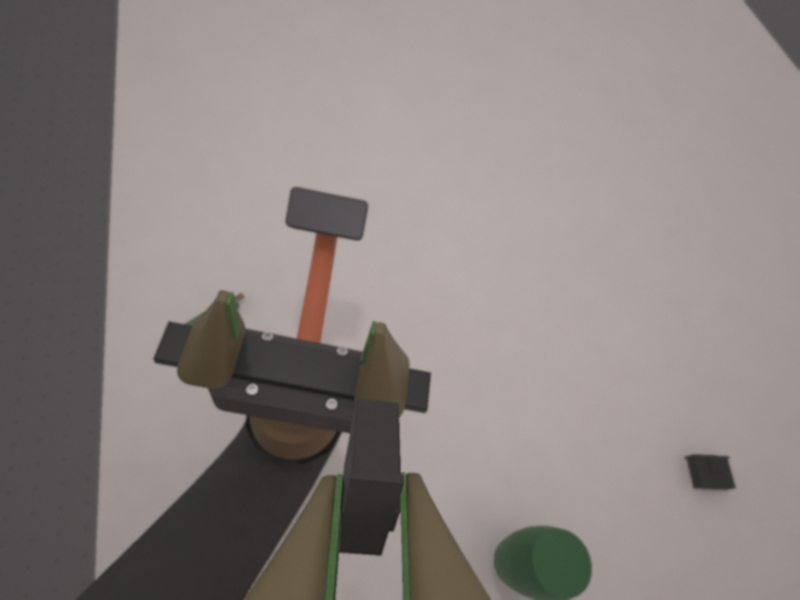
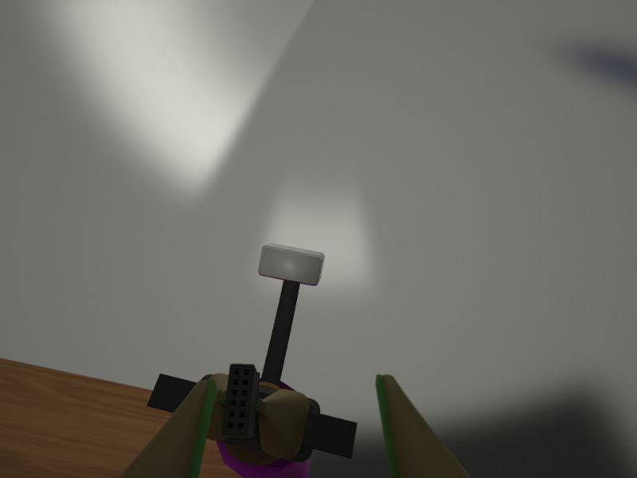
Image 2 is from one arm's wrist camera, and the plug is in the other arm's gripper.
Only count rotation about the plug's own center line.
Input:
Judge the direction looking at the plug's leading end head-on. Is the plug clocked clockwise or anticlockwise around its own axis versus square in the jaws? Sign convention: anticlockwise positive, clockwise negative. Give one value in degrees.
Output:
11.5
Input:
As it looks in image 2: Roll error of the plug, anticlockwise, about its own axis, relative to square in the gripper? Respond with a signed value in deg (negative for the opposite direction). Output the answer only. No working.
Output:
11.5
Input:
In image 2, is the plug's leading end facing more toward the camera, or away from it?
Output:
toward
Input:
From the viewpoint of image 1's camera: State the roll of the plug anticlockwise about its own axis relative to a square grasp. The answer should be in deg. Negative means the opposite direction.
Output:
-11.5
